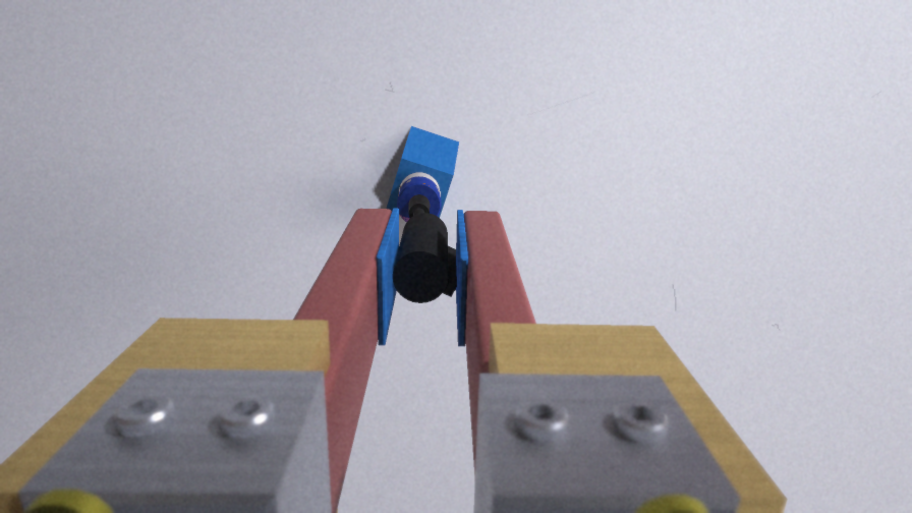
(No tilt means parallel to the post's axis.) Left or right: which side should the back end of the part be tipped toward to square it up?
Right
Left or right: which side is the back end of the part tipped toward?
Left
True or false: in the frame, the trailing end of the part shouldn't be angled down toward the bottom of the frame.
True
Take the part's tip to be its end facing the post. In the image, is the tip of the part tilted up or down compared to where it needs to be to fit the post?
up
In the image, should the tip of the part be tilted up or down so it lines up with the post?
down
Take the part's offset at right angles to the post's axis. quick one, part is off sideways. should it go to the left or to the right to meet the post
to the left
